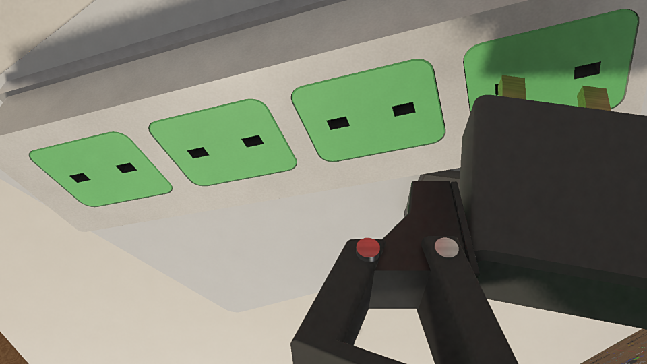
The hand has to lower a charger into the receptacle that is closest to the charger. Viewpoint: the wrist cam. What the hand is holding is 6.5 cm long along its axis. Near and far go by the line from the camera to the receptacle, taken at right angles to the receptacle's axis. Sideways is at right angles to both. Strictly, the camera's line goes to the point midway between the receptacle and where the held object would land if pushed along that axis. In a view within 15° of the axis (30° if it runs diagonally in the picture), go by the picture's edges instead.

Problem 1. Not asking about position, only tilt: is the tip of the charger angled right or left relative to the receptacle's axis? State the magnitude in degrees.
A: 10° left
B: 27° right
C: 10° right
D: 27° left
C

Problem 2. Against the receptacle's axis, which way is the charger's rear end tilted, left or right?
Left

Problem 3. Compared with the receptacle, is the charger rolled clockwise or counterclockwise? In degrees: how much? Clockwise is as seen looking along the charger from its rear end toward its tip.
19° clockwise

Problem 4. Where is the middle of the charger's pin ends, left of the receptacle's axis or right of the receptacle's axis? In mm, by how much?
0.4 mm right

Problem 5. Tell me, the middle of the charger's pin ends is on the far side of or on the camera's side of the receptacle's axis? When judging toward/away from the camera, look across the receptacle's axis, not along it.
Camera's side

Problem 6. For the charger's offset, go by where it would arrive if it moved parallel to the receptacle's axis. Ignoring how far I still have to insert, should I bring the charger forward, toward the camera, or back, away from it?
I should bring it back.
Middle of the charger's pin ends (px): [550, 85]
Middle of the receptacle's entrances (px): [546, 79]
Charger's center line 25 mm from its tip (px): [557, 151]
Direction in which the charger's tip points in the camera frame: [0.21, -0.78, 0.58]
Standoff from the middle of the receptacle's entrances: 4.9 mm
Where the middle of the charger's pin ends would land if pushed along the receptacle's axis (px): [546, 75]
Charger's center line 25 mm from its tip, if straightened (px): [576, 148]
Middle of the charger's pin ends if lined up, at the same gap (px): [550, 89]
